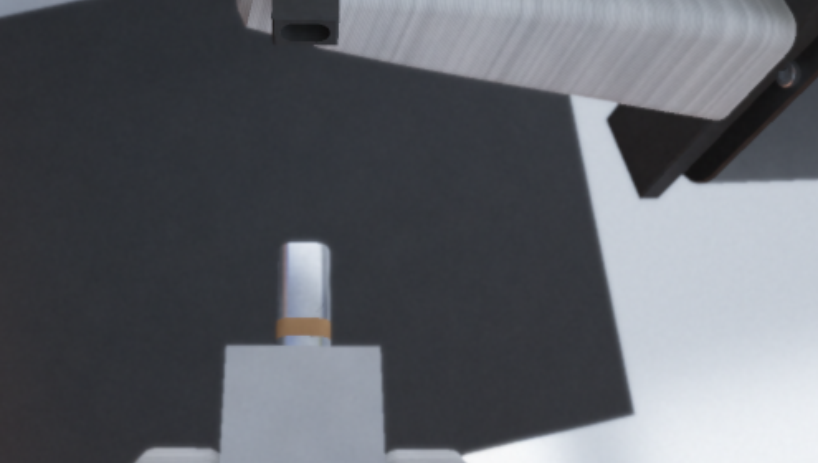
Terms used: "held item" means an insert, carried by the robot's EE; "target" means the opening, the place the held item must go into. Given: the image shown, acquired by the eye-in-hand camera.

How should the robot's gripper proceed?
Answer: It's lined up and straight, so slide it straight in.
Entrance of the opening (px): (305, 32)
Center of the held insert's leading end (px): (303, 248)
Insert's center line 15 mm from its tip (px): (303, 368)
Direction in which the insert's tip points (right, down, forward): [0.01, -0.83, 0.55]
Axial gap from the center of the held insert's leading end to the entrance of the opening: 34 mm
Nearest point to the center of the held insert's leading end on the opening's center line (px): (303, 248)
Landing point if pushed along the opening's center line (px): (305, 32)
